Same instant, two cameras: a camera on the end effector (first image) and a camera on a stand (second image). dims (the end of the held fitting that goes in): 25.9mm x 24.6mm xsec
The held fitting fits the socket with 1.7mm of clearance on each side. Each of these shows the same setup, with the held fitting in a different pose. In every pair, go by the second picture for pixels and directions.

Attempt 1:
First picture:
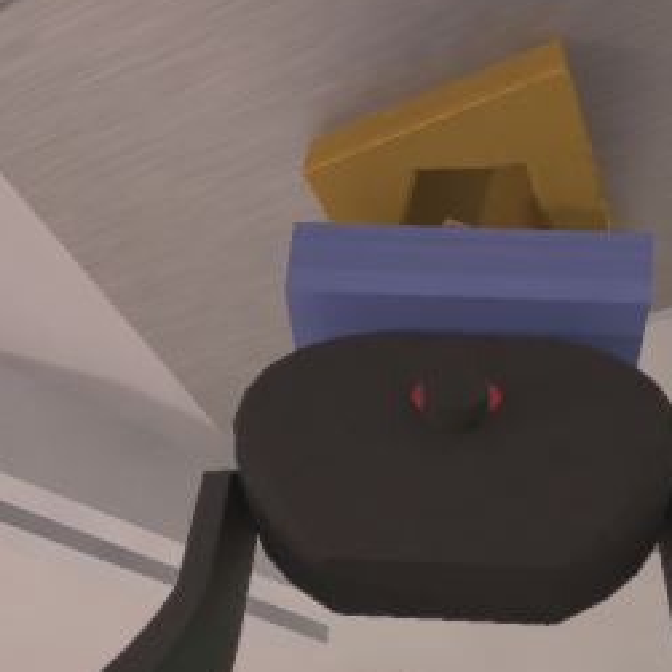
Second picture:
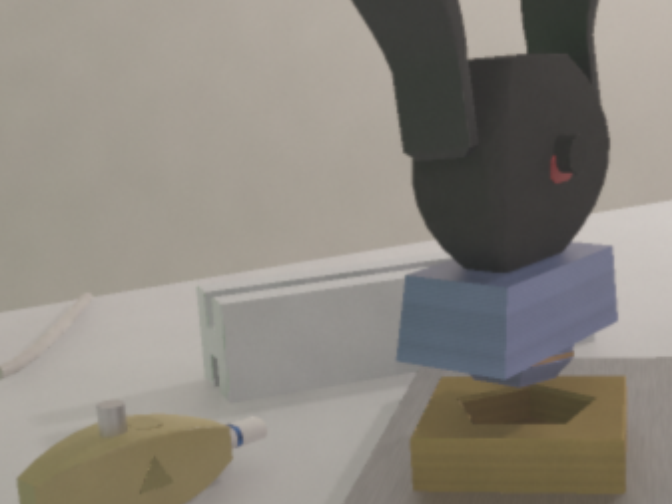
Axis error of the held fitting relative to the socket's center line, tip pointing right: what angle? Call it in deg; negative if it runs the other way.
-3
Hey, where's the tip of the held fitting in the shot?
(512, 375)
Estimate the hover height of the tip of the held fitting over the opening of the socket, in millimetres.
6.6 mm

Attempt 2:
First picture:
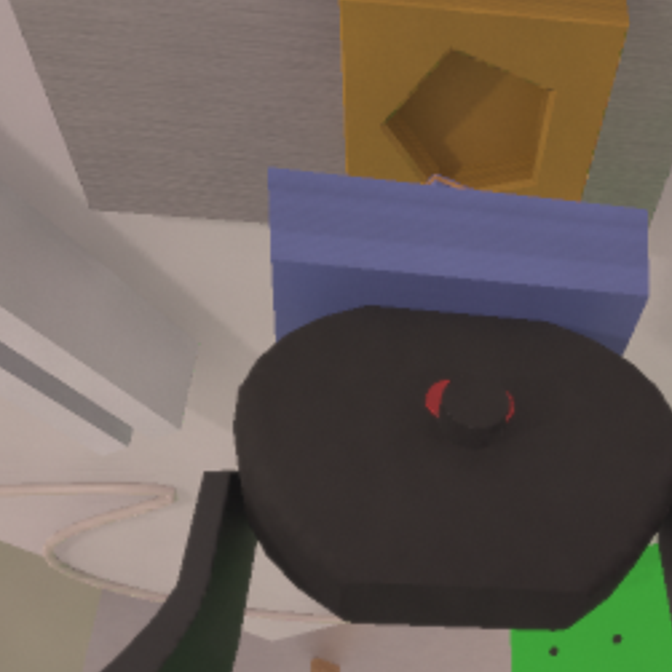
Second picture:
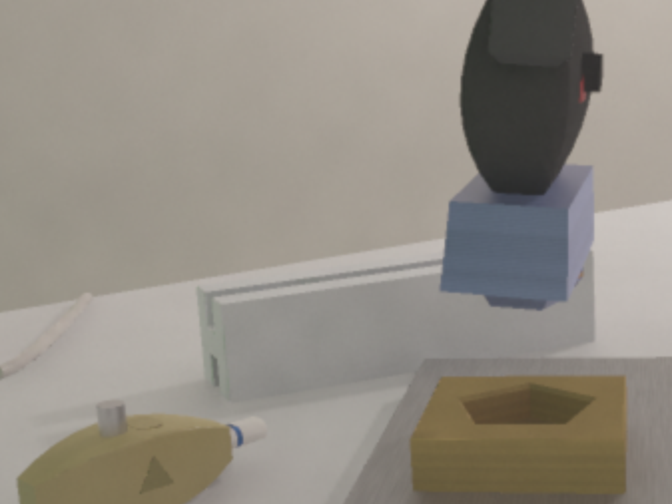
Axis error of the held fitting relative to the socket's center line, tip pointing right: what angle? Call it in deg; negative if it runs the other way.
-5
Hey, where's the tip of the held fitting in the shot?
(521, 299)
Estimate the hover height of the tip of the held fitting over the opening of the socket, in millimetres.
23.7 mm

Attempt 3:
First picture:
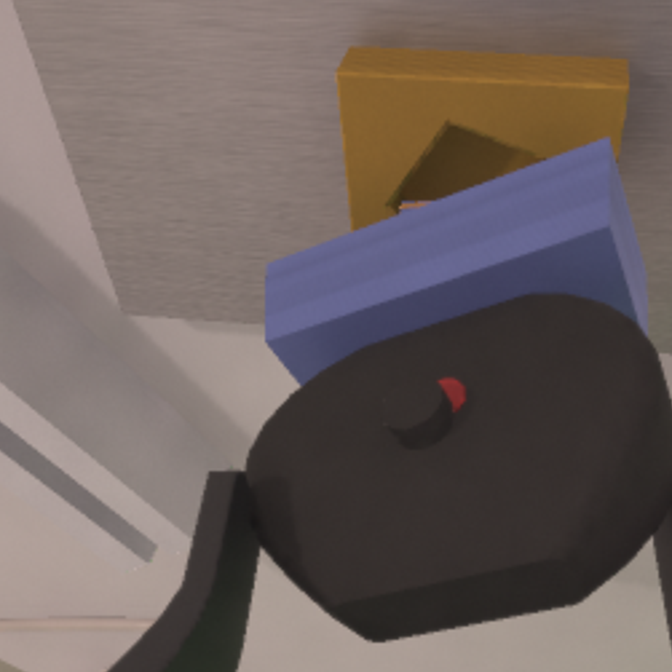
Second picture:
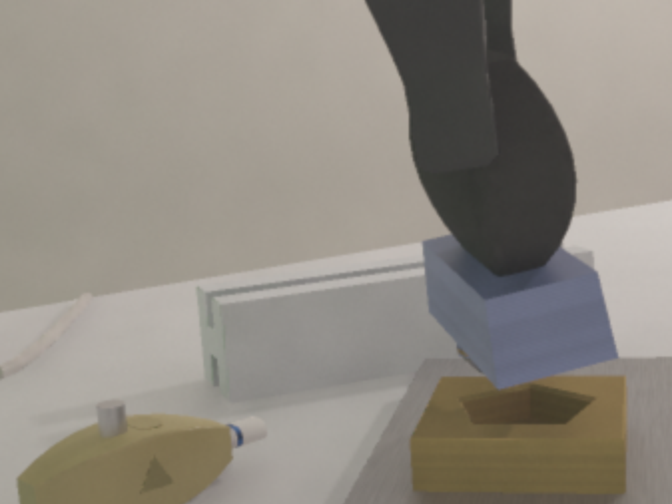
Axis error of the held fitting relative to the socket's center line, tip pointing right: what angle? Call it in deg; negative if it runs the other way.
7
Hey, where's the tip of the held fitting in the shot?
(521, 366)
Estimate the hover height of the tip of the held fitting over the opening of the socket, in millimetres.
8.3 mm

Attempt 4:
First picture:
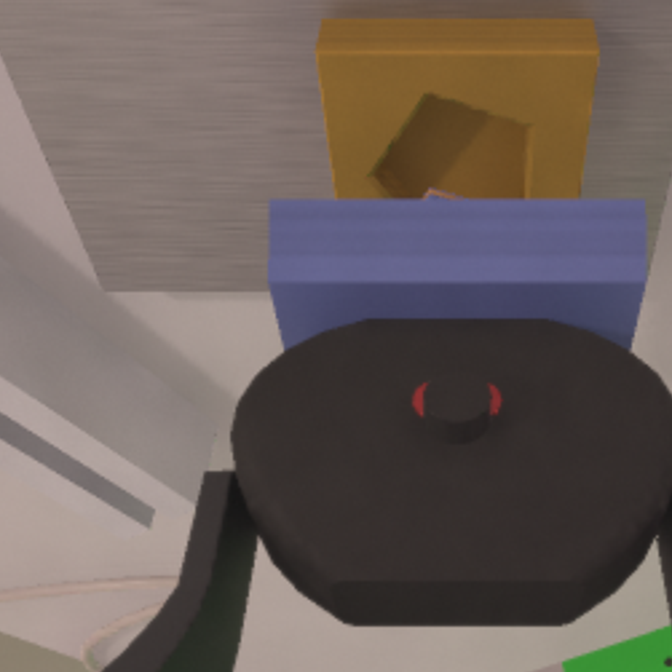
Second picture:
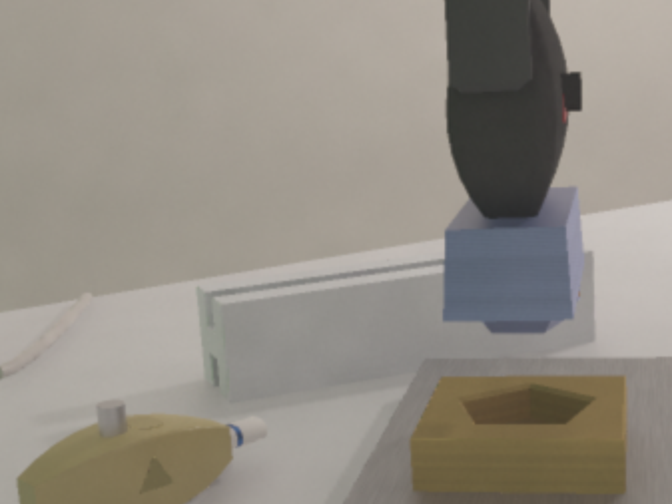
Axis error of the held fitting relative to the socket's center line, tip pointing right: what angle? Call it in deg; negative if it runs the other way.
0
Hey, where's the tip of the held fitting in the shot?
(521, 324)
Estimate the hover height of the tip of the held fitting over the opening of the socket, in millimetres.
18.7 mm

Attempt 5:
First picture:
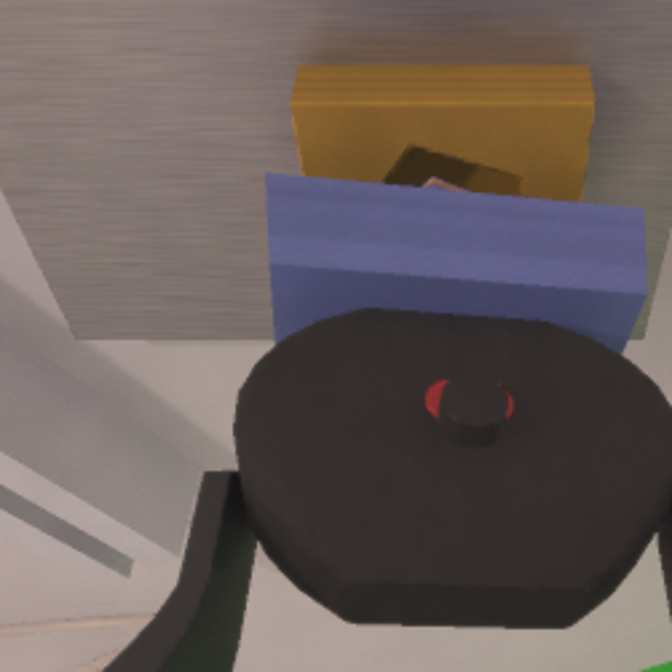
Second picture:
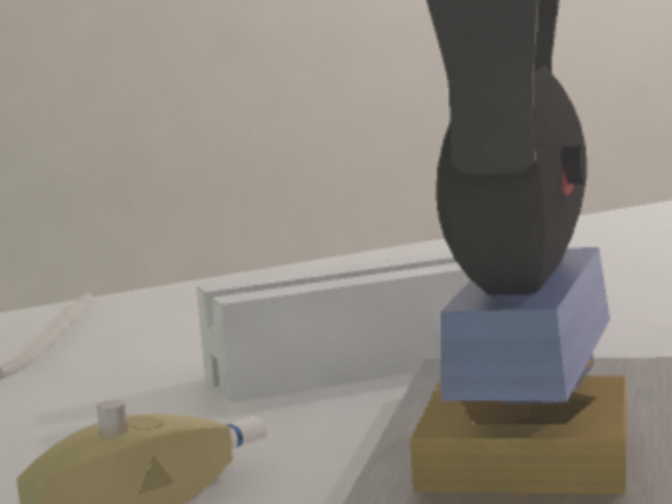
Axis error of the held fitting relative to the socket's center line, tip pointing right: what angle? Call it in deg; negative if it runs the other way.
3
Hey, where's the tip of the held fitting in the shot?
(534, 391)
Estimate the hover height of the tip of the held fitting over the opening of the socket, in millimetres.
3.3 mm

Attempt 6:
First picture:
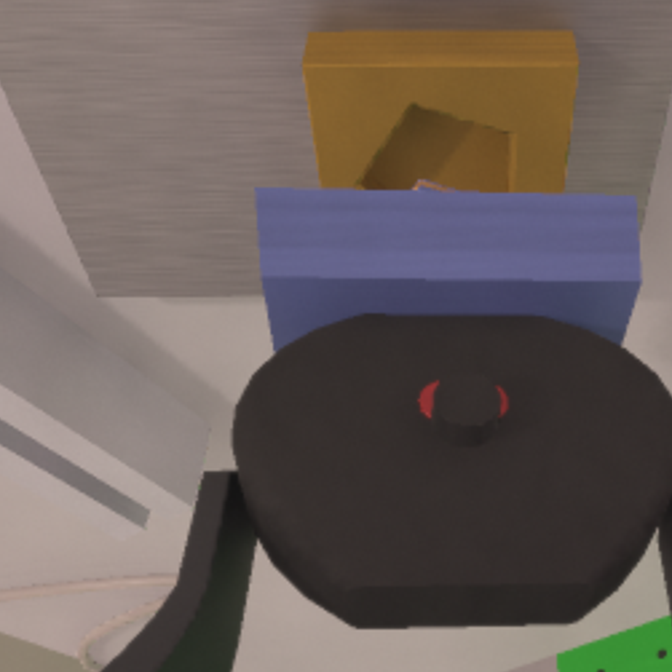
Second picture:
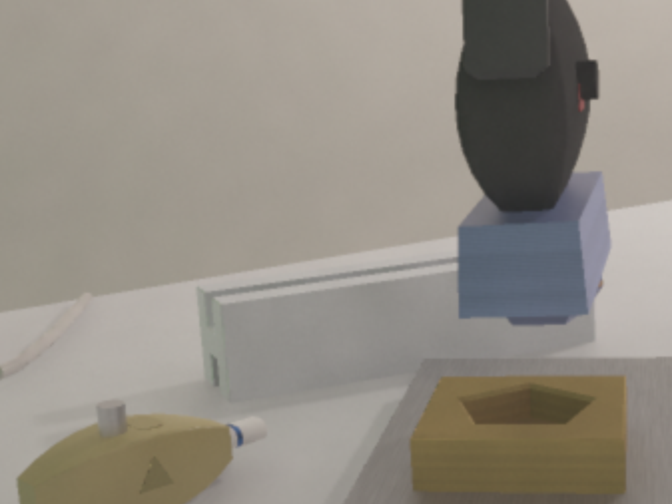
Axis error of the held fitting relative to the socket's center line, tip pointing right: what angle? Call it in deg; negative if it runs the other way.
2
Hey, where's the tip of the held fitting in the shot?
(543, 315)
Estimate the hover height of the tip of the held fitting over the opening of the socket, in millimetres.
20.9 mm
